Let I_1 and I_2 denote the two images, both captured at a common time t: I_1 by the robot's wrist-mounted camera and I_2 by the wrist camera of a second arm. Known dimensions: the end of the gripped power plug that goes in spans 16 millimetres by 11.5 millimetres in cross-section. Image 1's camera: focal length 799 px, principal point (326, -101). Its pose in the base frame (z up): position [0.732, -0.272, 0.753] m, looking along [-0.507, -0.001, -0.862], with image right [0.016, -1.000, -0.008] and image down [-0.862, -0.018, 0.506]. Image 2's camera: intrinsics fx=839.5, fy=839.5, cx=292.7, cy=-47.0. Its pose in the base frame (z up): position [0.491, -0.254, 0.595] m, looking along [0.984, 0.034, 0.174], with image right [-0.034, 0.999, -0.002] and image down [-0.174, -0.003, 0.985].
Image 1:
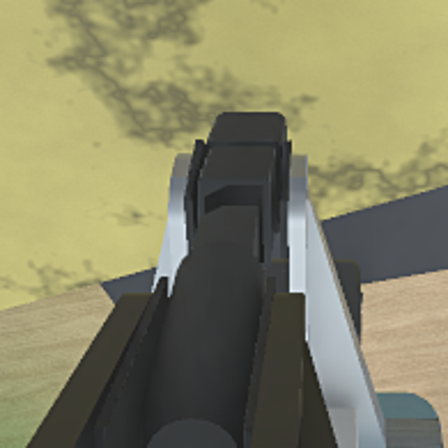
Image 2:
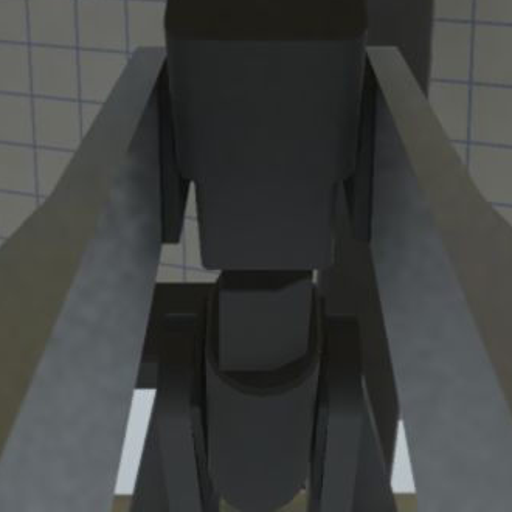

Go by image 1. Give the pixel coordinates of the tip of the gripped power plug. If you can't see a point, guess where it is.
(229, 242)

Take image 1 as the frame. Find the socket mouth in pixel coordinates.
(234, 223)

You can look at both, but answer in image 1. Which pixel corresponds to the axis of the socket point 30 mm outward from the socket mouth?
(213, 305)

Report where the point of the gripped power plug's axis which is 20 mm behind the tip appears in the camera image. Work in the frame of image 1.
(219, 308)

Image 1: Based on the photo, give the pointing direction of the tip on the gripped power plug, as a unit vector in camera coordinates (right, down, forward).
[-0.03, -0.15, 0.99]

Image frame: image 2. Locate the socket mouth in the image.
(267, 200)

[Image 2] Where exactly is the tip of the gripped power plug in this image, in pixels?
(267, 237)

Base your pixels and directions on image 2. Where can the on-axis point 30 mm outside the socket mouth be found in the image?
(267, 328)

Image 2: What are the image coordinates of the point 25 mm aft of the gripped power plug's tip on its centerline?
(262, 353)

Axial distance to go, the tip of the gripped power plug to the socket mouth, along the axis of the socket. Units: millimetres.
7.9 mm

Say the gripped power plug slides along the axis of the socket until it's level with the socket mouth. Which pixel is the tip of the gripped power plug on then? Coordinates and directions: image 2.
(267, 199)

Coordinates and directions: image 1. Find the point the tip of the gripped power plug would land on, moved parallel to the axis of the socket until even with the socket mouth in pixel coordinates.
(234, 223)

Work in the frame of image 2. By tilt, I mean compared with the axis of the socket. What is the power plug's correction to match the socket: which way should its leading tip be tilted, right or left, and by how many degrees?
Left, 2 degrees

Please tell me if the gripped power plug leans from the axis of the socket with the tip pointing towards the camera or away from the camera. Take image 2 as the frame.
away

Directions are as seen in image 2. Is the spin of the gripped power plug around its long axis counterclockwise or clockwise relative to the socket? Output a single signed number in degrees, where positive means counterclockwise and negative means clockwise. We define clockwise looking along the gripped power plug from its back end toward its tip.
0
